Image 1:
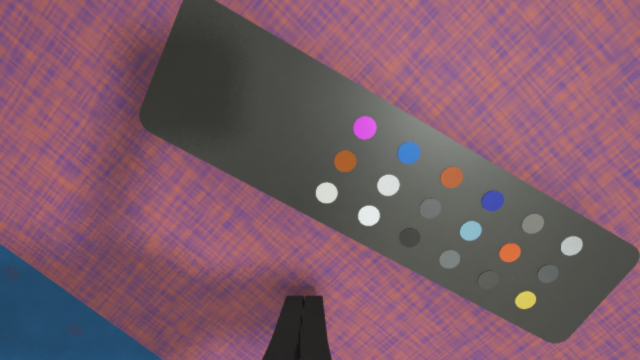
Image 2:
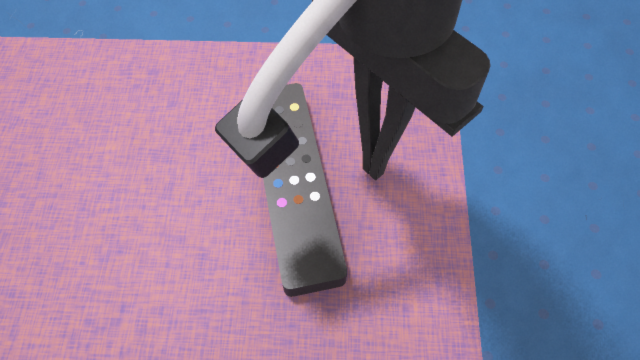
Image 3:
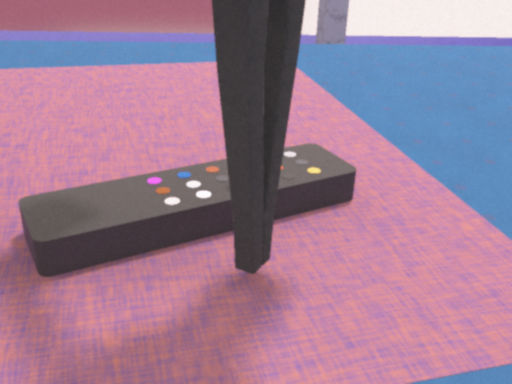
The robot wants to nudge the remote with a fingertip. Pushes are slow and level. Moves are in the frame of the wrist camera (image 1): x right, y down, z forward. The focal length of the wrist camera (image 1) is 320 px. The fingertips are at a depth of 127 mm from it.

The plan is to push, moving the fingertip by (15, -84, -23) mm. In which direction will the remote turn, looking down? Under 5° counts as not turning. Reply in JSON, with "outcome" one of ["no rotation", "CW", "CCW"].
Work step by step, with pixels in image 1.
The push goes from (304, 305) to (347, 74).
In image 1, it goes mostly up.
The center of mass is at (393, 183).
The push's line passes left of the center of mass.
Pushing up, left of the center of mass, turns it clockwise.
Answer: {"outcome": "CW"}
